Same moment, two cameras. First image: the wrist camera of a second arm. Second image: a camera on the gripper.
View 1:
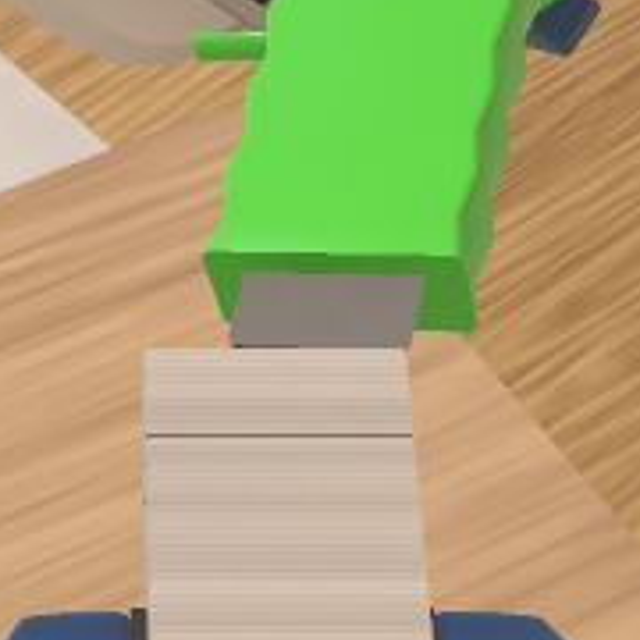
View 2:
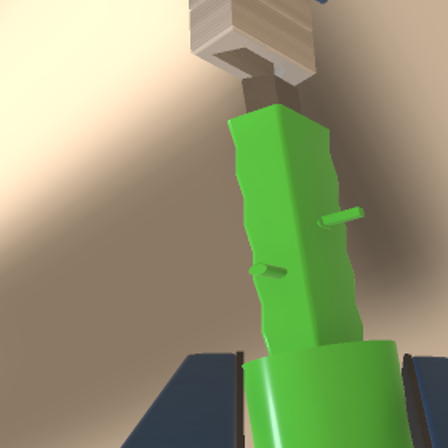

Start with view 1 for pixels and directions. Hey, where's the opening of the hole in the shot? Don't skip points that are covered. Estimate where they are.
(270, 383)
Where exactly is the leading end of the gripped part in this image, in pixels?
(322, 364)
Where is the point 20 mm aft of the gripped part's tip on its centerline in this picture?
(376, 134)
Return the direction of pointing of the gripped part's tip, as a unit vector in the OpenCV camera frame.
[-0.24, 0.87, -0.44]
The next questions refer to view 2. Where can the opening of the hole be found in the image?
(254, 65)
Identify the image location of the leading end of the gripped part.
(273, 84)
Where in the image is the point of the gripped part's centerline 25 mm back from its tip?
(301, 255)
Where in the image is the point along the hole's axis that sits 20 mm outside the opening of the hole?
(262, 192)
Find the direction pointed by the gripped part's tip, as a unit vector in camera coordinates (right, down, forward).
[-0.16, -0.98, 0.08]
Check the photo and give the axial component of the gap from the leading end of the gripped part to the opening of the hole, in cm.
0.17
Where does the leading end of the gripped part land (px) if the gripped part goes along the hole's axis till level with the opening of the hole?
(272, 74)
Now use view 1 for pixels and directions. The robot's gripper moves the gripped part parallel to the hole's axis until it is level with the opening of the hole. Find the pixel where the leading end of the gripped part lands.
(323, 384)
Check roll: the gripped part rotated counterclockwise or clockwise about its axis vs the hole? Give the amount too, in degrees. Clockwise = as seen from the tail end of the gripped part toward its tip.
16° clockwise
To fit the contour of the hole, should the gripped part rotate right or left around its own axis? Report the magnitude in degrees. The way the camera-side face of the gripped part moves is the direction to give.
16° right
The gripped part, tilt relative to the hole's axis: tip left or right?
Left
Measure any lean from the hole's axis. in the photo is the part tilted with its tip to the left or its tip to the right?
left
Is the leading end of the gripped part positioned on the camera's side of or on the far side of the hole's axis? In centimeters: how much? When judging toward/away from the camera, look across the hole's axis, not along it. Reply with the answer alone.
0.05 cm to the far side
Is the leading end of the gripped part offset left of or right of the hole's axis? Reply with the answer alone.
Right
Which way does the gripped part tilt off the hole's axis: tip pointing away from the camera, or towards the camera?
Away
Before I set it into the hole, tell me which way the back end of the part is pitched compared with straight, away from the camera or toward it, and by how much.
Toward the camera by 3°
